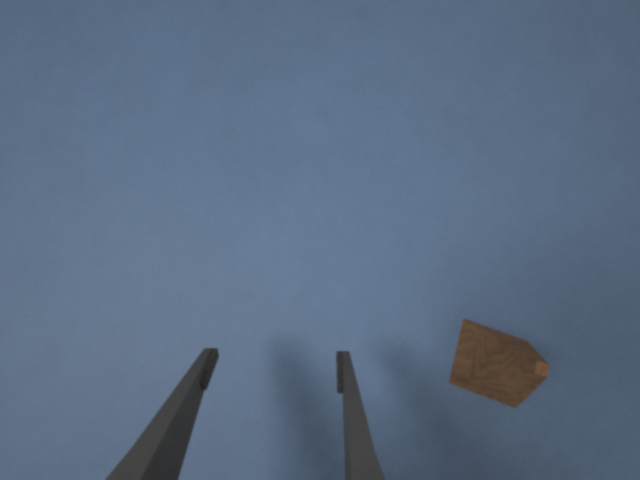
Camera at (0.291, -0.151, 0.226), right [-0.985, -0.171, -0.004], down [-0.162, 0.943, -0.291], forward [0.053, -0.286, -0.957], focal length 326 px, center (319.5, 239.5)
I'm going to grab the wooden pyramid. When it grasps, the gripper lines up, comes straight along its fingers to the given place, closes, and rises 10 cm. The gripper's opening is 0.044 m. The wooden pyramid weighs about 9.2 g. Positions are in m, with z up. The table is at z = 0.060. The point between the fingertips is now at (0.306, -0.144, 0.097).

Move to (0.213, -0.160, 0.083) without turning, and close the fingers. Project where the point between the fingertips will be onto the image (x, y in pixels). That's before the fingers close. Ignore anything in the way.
(509, 352)

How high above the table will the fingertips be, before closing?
0.023 m

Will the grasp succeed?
Yes
